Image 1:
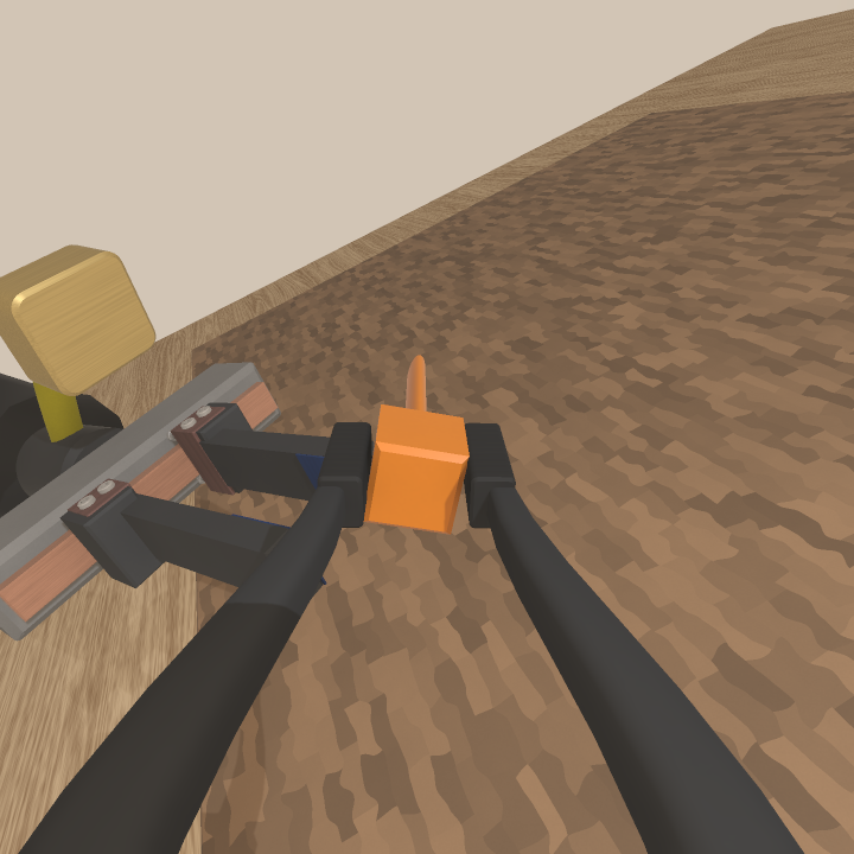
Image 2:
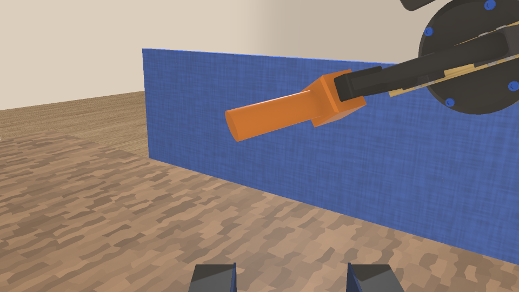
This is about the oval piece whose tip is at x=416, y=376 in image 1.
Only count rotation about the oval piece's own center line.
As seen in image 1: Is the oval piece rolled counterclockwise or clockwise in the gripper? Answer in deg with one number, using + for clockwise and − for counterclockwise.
10
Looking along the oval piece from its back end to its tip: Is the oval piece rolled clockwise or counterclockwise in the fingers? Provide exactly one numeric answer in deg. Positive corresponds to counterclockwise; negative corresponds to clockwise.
-10
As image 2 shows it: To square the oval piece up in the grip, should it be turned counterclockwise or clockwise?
clockwise
